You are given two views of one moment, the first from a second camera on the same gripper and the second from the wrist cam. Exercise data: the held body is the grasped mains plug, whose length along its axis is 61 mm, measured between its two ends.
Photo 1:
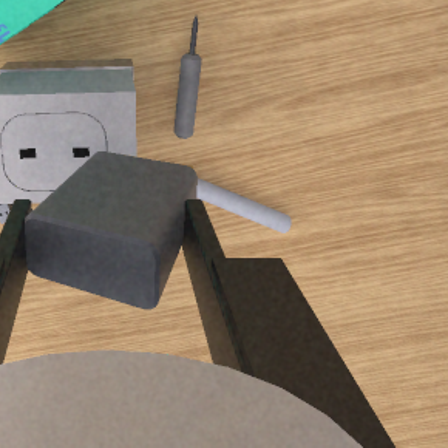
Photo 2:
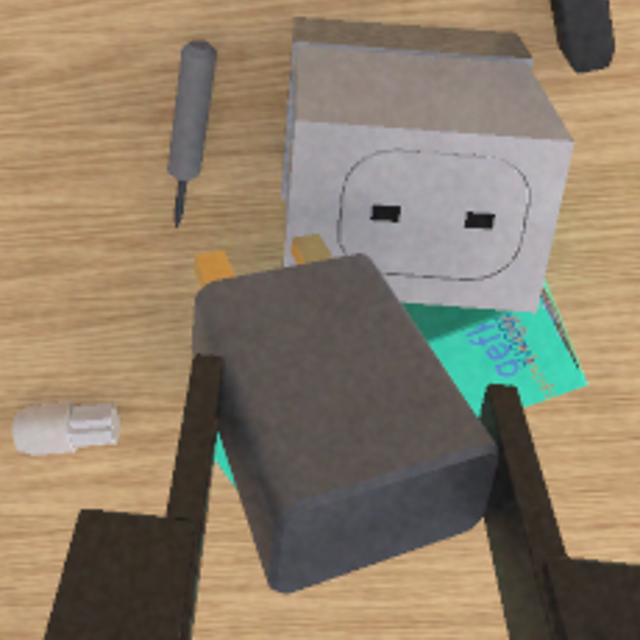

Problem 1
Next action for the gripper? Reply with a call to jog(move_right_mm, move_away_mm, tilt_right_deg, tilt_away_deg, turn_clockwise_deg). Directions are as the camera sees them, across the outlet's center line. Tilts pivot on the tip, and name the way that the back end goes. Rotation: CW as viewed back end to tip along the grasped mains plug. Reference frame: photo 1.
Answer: jog(-40.1, 3.1, 23, 0, -2)
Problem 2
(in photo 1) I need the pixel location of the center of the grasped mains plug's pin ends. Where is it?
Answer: (156, 164)
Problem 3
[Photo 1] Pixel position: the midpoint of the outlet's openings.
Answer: (54, 152)
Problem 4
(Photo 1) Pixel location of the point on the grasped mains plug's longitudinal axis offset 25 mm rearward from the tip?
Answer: (134, 195)
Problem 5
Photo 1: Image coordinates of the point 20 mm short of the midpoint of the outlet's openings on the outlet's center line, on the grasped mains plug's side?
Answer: (47, 175)
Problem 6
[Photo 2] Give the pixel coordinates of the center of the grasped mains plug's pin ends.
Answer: (257, 249)
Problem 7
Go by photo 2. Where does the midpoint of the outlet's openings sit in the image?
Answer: (432, 217)
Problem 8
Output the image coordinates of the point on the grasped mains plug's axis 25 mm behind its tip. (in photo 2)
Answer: (300, 336)
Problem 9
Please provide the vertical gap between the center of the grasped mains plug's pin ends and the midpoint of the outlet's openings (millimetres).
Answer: 14.9
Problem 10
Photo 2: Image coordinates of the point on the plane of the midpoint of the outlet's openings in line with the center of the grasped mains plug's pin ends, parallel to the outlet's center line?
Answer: (261, 207)
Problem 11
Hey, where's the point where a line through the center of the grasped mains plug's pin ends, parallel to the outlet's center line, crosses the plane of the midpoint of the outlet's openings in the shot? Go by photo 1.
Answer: (152, 148)
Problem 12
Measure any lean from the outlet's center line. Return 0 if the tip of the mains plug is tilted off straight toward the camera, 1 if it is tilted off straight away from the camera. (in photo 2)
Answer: 0
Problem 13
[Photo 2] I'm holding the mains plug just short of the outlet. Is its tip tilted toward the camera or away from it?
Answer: Toward the camera.
